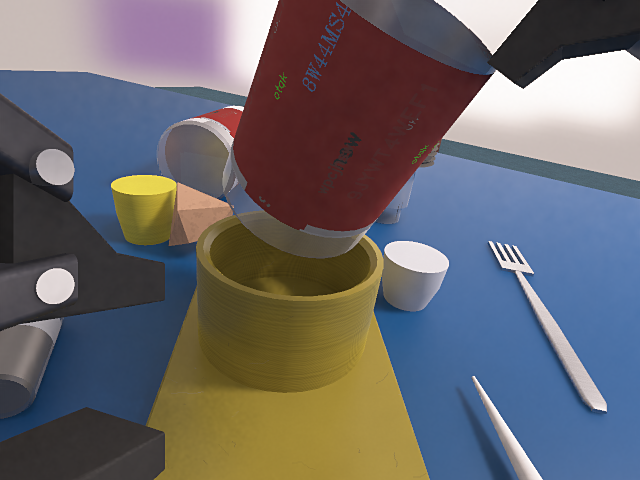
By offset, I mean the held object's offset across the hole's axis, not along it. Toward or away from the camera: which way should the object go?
Toward the camera

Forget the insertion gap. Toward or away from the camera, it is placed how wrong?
Too far away from the camera

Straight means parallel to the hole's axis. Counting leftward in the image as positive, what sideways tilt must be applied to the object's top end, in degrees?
17°

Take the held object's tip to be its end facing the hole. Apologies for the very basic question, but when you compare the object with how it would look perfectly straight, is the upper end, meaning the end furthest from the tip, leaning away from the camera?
No
